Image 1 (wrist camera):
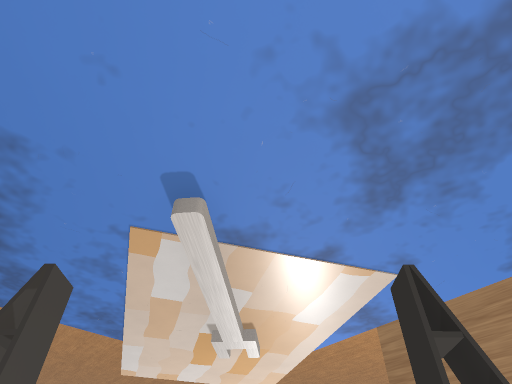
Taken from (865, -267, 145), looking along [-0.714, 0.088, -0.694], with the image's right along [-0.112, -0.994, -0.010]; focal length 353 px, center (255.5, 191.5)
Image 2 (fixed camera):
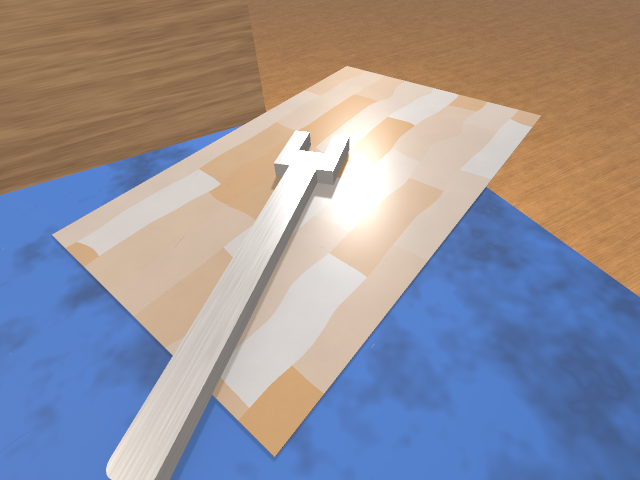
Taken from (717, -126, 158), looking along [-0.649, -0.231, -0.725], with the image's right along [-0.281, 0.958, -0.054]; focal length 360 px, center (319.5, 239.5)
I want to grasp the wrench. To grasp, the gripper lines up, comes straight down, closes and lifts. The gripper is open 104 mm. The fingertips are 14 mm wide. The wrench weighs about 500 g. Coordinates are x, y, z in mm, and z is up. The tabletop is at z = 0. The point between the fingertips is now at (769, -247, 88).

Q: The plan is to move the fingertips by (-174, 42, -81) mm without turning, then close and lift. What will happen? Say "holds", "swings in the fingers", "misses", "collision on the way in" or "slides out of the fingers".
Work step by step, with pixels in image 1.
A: Open fingertips: (157, 300) and (282, 301)
Their height above the table: 7 mm
Way in: clear.
The fingers overlap it by 5 mm from their tips.
Width at the pads: 20 mm
Once gripped, the pads press on it about 5° from head-on.
Weight: about 500 g
Center of mass: (223, 306), 11 mm horizontally from the middle of where it's gripped
The pads can hold that.
Answer: holds
